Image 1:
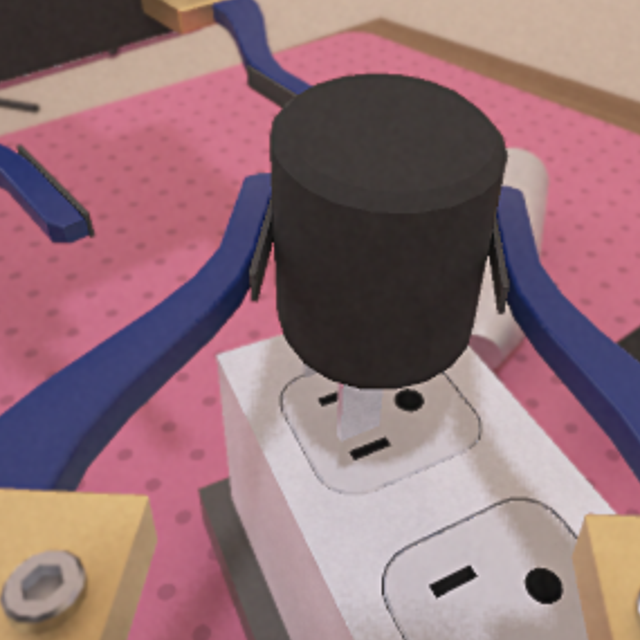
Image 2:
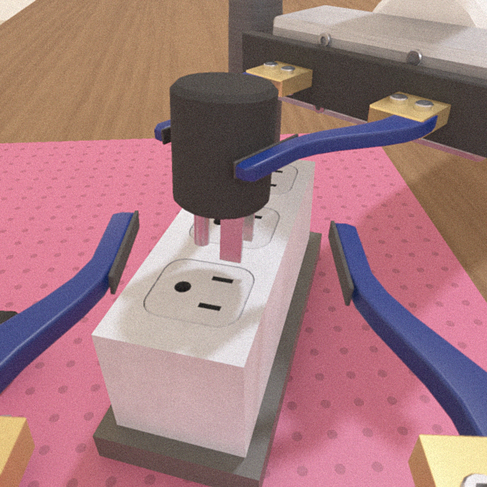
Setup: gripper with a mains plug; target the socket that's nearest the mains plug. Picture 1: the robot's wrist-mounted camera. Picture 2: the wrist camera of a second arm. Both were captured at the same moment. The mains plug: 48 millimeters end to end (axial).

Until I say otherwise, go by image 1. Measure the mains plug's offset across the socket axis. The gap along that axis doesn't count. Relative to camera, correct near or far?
Far
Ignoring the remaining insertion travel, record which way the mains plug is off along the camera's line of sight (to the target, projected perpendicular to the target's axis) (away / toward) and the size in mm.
Toward, 7.4 mm
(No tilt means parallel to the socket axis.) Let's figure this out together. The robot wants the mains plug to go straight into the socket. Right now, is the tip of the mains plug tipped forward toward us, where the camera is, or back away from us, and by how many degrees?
Back away from us, 6 degrees.
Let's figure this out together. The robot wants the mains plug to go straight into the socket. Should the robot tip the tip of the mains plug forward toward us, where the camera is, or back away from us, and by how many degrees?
Forward toward us, 6 degrees.
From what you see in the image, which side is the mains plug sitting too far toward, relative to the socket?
The left
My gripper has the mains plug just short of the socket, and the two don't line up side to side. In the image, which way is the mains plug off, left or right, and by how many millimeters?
Left, 1.9 mm
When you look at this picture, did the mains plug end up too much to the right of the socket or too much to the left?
left
